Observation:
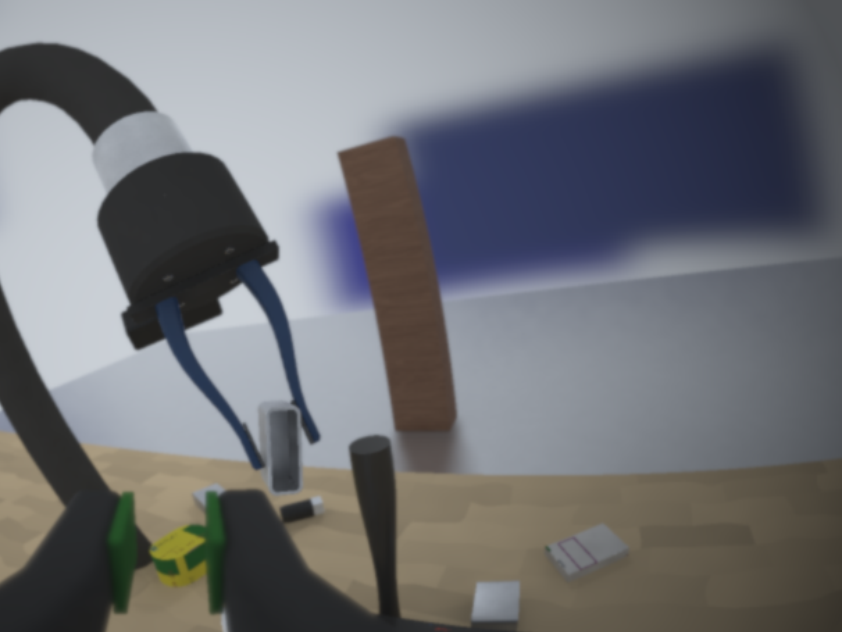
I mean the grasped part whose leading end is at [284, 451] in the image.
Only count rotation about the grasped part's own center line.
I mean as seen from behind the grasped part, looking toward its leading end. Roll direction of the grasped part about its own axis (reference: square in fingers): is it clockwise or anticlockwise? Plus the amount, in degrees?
21° anticlockwise
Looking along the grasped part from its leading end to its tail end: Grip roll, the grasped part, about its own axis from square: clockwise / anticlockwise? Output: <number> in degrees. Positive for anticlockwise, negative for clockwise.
-21
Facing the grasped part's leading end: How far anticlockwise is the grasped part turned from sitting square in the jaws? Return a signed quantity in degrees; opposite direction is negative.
-21
